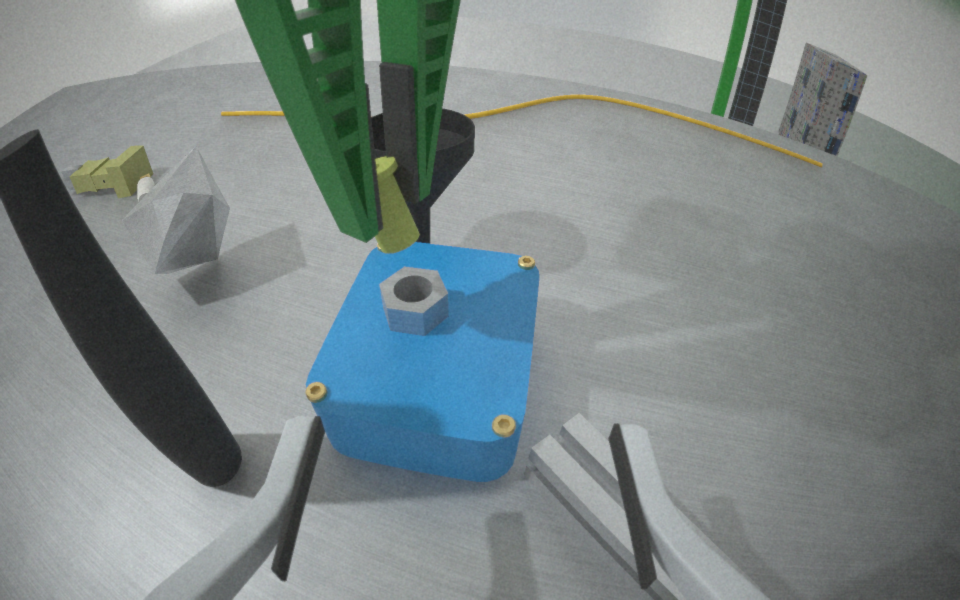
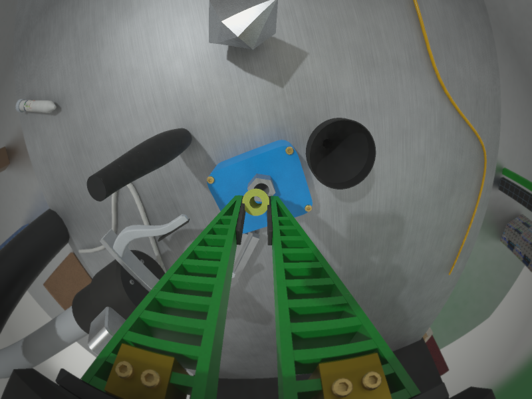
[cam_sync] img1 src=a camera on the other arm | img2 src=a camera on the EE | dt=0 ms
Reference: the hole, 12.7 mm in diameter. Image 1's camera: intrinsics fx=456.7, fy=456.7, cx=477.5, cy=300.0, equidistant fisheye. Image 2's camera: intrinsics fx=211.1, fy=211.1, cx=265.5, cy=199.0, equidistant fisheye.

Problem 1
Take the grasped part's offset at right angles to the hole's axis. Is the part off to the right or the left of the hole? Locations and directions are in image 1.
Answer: It's off to the left.
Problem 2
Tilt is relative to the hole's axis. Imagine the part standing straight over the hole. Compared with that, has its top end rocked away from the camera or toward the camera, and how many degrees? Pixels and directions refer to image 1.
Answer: Away from the camera, 10 degrees.
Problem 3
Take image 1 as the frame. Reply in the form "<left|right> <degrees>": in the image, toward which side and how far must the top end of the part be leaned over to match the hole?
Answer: right 18
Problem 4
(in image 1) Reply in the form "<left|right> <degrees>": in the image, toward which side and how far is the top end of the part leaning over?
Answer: left 18
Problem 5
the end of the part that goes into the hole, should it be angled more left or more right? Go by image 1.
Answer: left
